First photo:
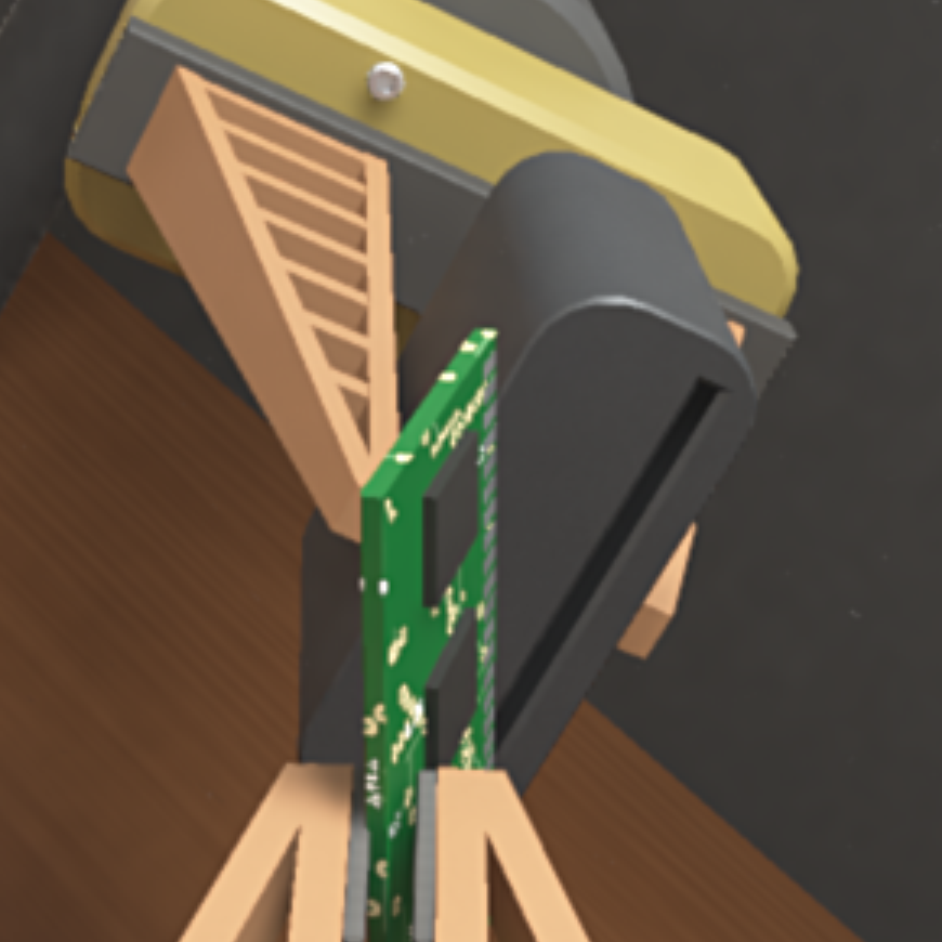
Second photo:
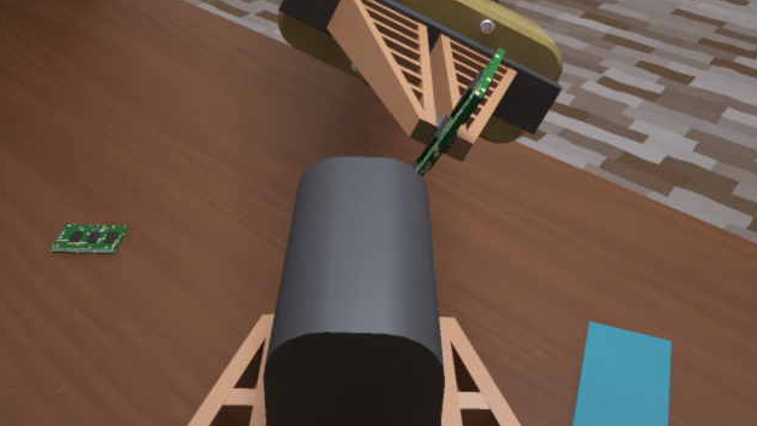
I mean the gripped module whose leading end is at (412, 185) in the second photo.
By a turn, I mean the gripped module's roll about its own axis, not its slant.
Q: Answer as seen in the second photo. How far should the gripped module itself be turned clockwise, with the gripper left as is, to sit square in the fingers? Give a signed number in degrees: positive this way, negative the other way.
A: -2.8
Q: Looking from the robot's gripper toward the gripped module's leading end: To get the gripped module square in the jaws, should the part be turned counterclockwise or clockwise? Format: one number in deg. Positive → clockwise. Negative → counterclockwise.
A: 2.8
